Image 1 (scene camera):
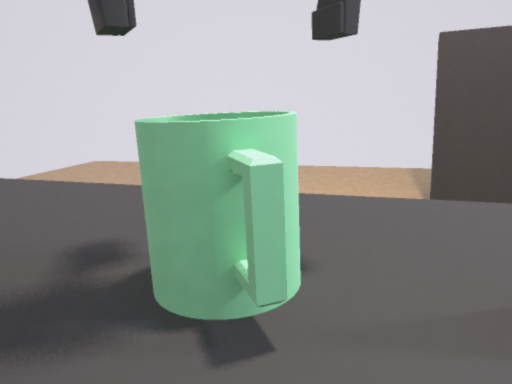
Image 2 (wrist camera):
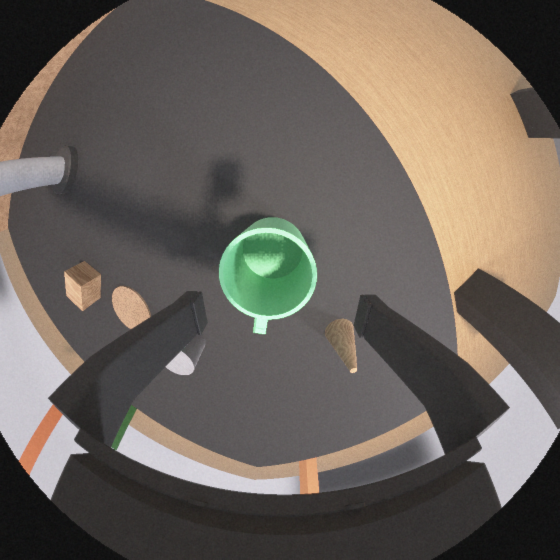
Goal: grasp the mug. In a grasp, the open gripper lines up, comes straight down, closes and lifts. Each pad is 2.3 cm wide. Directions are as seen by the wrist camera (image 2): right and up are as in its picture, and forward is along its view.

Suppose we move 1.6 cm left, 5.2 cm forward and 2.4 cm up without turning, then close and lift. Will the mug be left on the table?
No.

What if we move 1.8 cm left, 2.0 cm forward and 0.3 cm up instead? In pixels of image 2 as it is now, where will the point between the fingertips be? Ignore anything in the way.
(256, 302)

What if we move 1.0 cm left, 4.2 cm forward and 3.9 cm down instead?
(268, 348)

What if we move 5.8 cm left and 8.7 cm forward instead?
(226, 297)

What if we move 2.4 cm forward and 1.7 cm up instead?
(280, 281)
